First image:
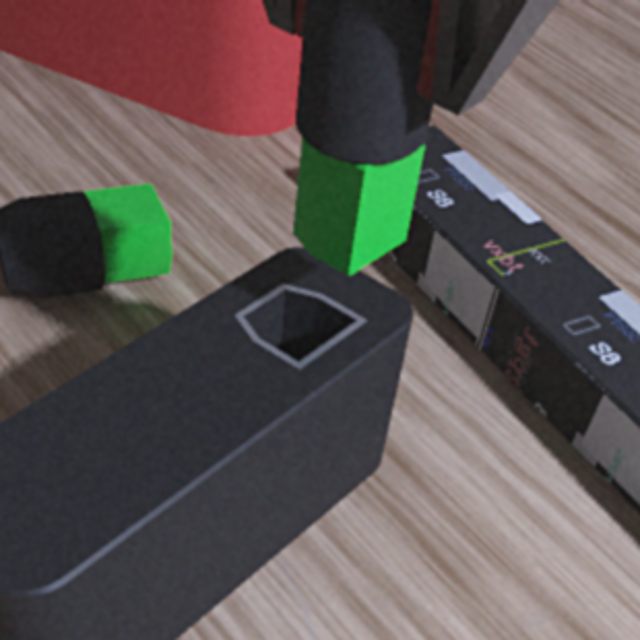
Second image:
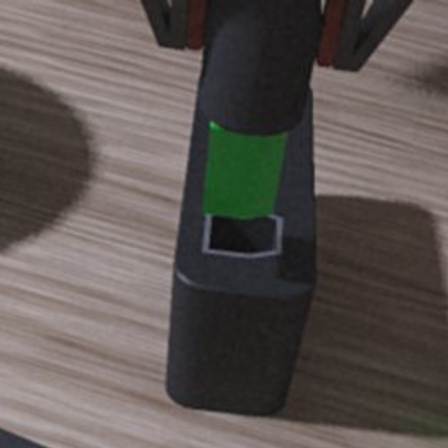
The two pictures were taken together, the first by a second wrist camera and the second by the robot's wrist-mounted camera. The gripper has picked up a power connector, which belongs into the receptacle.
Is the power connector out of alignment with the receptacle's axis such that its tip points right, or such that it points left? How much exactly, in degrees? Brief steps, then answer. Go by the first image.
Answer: Tip at [344, 241]
20 mm back along its center line: [369, 70]
If it were straight, that would be at [367, 71]
The difference has a component of 2.0 px right
At about 8.55 px/mm, that's 2.0 / 8.55 = 0.2 mm
Its top leans asin(0.2 / 20) = 1° that way, so its tip points left
So: 1° left
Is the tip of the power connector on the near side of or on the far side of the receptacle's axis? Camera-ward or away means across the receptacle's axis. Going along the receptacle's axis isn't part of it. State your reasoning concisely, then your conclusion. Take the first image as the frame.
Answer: The first image: tip at [344, 241], receptacle at [296, 321]
The second image: tip at [238, 195], receptacle at [243, 231]
Let g be the gap along the axis, d the offset away from the first image's camera, and s the offset to the right in the first image
s ≈ 5.4 mm
In the first image it looks 10.5 mm out along the axis: 0.83 g + 0.56 d - 0.01 s = 10.5
In the second image it looks 5.0 mm out along the axis: 0.85 g - 0.41 d - 0.32 s = 5.0
Solving: g = 9.9 mm, d = 4.1 mm
So: far side
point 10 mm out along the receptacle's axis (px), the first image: [302, 253]
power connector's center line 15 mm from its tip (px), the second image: [252, 94]
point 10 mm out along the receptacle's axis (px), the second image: [252, 174]
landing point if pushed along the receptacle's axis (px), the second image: [230, 251]
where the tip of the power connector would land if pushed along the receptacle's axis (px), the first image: [335, 308]
